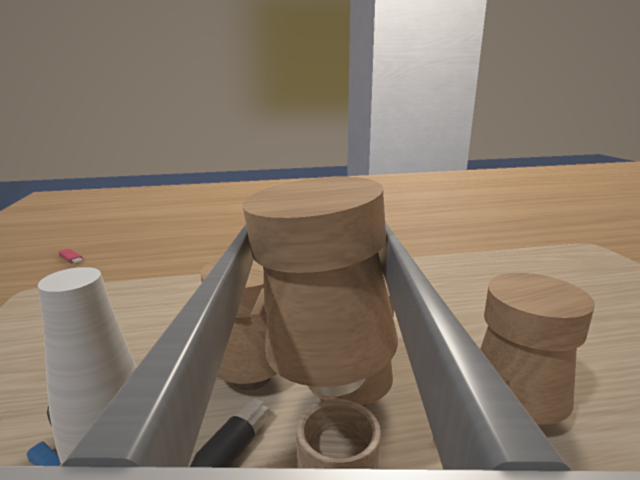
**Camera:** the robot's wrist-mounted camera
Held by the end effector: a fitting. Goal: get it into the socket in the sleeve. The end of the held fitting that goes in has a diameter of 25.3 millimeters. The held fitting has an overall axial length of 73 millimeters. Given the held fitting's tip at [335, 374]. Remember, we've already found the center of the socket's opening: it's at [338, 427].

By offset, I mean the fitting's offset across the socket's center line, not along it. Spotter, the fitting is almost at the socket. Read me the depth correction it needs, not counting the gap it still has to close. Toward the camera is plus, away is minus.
-2 mm

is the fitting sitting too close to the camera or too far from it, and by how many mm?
too close to the camera, 2 mm

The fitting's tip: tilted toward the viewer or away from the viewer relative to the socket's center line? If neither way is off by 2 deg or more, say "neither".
neither

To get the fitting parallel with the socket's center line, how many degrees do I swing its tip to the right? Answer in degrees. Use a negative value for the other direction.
-6.4

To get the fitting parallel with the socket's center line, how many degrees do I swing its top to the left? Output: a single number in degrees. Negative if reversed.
-6.4

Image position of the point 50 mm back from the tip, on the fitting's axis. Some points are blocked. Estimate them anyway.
[320, 257]

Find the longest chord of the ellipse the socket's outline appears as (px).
69 px

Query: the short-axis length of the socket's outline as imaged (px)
53 px

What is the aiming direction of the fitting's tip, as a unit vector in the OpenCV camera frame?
[0.12, 0.92, 0.36]

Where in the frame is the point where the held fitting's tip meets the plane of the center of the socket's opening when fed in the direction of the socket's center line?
[334, 431]
